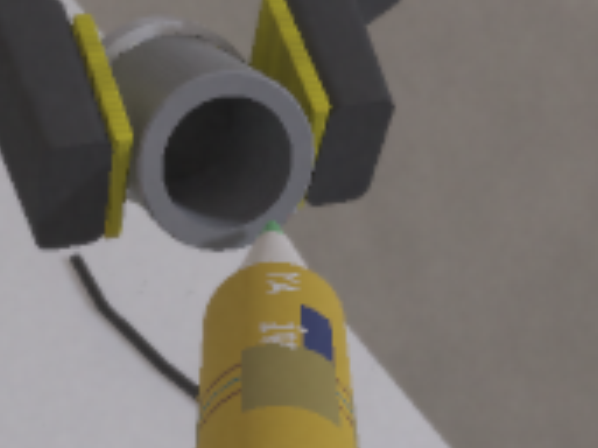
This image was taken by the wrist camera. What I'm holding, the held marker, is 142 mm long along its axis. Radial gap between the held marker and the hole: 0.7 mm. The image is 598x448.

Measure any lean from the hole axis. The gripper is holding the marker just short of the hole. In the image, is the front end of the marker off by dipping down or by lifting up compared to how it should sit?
up
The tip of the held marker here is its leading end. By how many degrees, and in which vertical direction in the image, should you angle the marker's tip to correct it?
5.7° down
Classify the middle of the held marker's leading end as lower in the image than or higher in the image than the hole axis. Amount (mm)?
Lower, 7.7 mm
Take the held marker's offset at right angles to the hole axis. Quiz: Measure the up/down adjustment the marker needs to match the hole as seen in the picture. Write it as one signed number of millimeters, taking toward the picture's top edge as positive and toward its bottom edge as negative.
+7.7 mm
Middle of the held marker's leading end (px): (271, 226)
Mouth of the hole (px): (228, 163)
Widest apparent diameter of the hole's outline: 137 px
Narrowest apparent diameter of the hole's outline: 125 px
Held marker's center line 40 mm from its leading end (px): (275, 389)
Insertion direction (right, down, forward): [-0.34, -0.32, 0.89]
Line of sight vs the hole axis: 23.1°
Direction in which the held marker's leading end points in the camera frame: [-0.01, -0.43, 0.90]
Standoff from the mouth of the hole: 2.1 mm
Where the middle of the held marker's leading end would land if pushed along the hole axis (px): (265, 221)
